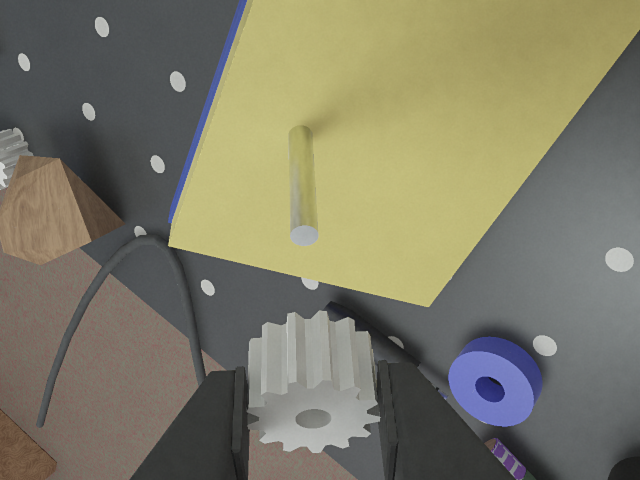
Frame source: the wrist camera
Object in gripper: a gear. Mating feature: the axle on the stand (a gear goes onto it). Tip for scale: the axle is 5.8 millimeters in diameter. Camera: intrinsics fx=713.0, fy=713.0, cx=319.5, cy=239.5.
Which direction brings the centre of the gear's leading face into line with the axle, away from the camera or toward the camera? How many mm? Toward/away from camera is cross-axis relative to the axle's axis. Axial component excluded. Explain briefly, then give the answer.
Leading end at [310, 350], axle at [304, 235]
Gap along the axis ≈ 24.2 mm
Pushed straight on, it lands at [306, 256]
Its miss has a component of 21.1 px away from the camera
Scale that way ≈ 3.42 px/mm
Offset = 21.1 / 3.42 = 6.2 mm
Answer: 6.2 mm toward

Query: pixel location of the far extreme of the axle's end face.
[304, 245]

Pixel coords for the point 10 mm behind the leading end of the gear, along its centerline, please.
[312, 396]

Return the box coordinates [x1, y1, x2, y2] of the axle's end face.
[290, 225, 318, 245]

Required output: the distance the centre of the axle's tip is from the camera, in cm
14.5 cm

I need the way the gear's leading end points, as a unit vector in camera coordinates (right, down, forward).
[-0.04, -0.70, 0.71]

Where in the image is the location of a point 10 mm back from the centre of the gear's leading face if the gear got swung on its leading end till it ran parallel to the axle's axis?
[312, 396]

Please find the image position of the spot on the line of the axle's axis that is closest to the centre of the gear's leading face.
[308, 329]
